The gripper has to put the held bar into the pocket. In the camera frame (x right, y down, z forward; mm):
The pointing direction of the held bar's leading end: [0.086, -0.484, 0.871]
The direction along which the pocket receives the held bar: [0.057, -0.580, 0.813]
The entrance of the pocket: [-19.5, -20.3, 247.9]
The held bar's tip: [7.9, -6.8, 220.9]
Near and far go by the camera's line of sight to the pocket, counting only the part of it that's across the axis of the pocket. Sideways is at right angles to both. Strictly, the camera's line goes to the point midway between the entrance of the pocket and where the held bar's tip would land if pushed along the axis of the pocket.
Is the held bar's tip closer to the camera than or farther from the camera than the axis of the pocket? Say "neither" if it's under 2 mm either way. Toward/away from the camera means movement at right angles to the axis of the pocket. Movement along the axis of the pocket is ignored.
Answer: Closer
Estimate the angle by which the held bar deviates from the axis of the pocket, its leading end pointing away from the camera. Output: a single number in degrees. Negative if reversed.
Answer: 6
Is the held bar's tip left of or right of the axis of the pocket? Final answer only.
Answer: Right
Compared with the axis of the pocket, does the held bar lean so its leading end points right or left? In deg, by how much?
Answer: 3 degrees right
